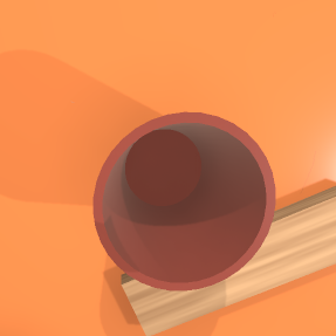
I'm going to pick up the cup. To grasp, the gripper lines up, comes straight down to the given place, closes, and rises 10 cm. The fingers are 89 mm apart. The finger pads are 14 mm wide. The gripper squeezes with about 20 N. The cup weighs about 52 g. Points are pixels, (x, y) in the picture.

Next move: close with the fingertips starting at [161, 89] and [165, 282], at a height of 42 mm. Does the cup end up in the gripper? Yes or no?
Yes
